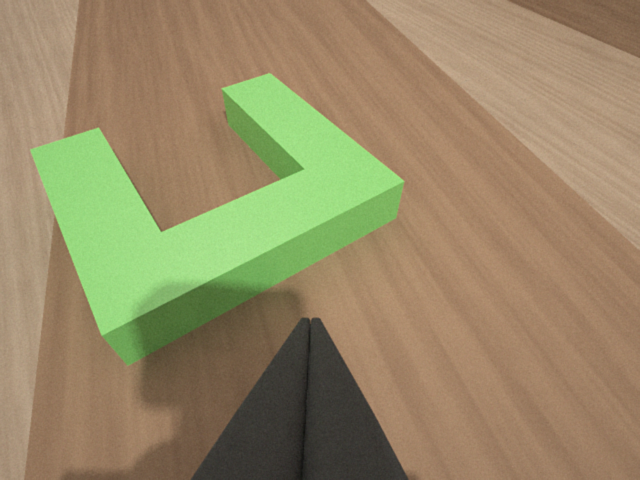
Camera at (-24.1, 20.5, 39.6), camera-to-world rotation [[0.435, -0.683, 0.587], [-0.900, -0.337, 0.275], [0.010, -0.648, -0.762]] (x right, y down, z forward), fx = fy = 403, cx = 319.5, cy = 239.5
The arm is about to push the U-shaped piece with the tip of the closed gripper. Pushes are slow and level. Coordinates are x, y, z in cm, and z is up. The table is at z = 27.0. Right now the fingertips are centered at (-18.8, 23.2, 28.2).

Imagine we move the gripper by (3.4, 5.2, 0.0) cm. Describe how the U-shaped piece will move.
It slides along with almost no turn.

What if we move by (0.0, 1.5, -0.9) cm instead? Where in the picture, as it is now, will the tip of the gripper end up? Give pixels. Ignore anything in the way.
(271, 327)

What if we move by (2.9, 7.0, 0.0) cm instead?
(186, 202)
